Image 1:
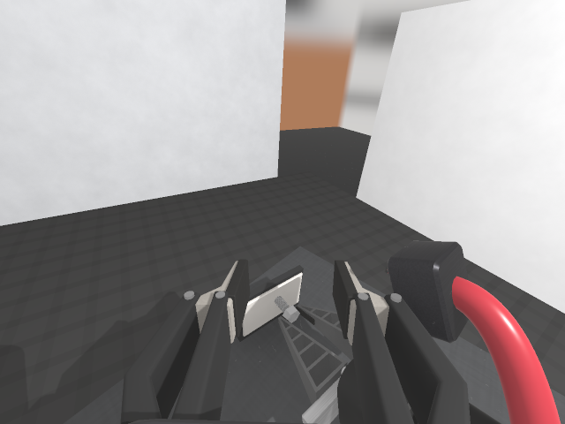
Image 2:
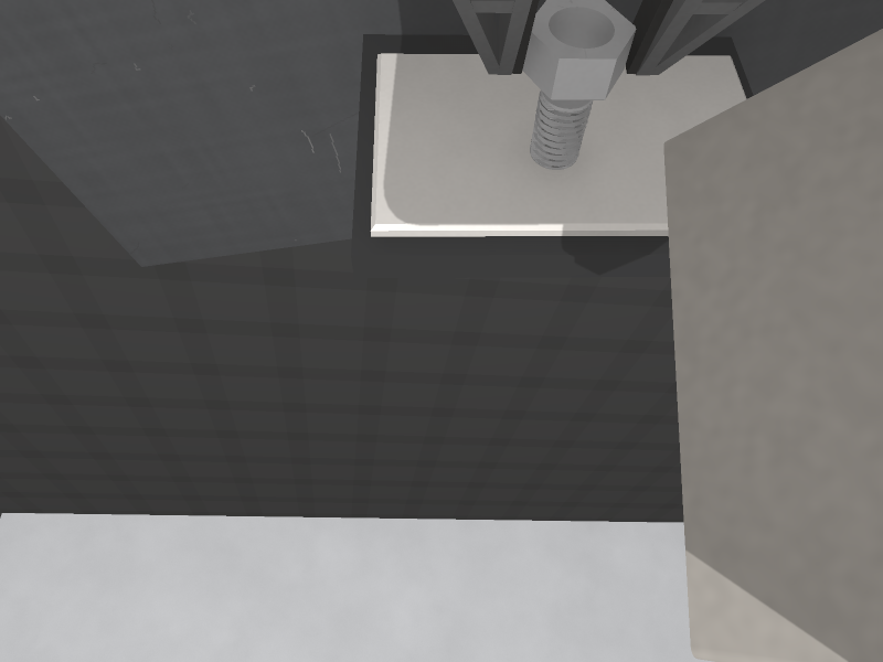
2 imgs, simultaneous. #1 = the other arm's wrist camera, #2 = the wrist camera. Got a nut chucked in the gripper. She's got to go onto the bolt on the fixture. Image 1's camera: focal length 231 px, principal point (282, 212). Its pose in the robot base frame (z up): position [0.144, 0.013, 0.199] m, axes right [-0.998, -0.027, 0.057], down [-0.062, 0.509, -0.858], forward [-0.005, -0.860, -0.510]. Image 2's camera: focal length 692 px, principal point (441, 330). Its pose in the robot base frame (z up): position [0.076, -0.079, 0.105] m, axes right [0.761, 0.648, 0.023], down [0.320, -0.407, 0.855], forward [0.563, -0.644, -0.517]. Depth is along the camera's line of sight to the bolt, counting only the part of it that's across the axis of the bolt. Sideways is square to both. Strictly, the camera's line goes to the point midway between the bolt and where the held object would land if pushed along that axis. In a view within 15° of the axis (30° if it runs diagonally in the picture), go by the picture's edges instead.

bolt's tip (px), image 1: (285, 308)
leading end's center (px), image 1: (288, 311)
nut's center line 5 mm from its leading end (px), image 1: (292, 316)
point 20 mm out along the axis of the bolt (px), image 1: (300, 326)
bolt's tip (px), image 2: (567, 91)
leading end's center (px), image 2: (571, 70)
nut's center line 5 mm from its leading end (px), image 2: (578, 39)
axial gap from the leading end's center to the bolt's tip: 4 mm
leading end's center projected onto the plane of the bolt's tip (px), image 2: (567, 91)
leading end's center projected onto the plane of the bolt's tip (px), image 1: (285, 308)
